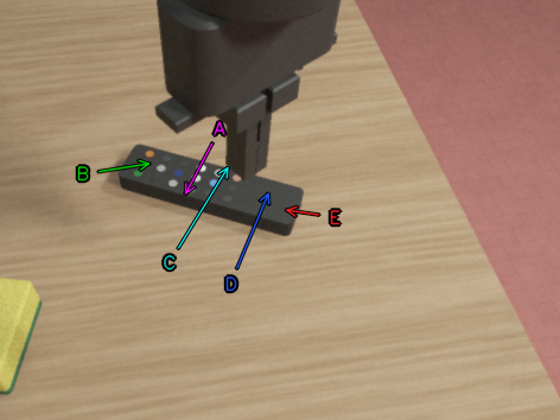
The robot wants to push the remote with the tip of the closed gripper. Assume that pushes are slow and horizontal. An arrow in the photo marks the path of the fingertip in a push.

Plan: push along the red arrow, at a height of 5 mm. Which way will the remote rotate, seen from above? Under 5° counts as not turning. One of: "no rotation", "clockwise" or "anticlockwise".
no rotation
